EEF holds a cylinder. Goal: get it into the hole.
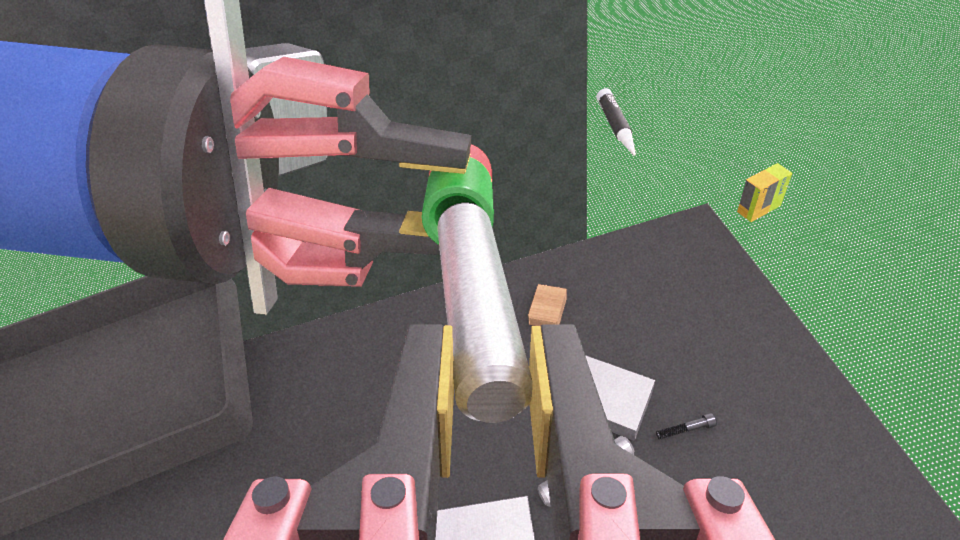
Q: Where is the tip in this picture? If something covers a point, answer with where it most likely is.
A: (463, 224)

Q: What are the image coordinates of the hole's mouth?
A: (457, 219)

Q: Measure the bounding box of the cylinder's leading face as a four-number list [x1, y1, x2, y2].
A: [444, 206, 482, 240]

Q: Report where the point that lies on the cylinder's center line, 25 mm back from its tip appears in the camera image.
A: (472, 273)

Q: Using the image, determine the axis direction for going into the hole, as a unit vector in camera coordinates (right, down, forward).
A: [0.00, -0.53, 0.85]

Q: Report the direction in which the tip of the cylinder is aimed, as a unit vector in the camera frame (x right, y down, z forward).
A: [-0.11, -0.55, 0.83]

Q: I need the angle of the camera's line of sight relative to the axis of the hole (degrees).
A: 26.8

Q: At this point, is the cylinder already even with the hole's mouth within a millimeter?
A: No

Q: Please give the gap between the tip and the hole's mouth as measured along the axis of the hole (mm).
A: 26.1

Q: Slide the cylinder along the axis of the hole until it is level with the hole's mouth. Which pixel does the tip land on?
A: (465, 186)

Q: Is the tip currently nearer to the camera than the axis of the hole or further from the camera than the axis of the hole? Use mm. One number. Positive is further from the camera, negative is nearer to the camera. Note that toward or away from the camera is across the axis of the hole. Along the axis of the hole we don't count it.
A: -11.8

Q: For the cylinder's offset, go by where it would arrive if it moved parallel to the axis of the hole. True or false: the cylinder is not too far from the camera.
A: True

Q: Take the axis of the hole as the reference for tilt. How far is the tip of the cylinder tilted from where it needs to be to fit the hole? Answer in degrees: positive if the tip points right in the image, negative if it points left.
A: -6.4°

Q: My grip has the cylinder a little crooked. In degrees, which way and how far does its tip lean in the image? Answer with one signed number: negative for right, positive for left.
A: 6.4°

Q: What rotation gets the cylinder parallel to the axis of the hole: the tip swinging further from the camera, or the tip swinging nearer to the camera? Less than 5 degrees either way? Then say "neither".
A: neither

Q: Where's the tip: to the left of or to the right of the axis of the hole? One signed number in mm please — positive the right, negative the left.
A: 1.9
